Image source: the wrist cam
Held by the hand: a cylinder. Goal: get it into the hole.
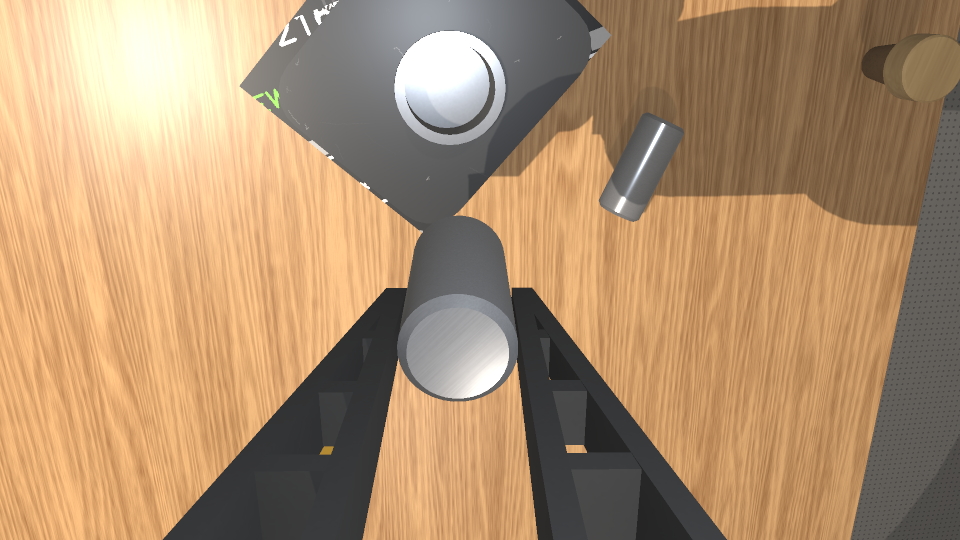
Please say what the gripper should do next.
Tilt the cylinder's back end 6° right, pivoting on its tip. Shift the cylinder 0.0013 m right and 0.0346 m up in the image. Then slide it straight in.
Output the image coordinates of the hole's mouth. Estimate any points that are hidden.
(450, 89)
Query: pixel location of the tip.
(459, 256)
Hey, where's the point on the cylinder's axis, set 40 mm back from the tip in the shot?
(458, 334)
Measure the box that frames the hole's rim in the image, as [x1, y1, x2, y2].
[405, 42, 495, 134]
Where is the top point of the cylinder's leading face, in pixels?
(458, 220)
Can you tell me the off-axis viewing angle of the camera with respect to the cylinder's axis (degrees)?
21°
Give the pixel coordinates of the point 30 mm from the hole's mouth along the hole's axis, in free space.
(461, 103)
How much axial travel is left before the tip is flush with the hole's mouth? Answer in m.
Hard to tell when looking along the axis: probably 0.0270 to 0.0480 m. A side view would help.
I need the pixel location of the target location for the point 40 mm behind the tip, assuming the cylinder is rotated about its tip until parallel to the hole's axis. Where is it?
(479, 327)
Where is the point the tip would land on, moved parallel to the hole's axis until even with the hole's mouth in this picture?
(447, 217)
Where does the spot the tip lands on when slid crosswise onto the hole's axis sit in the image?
(463, 105)
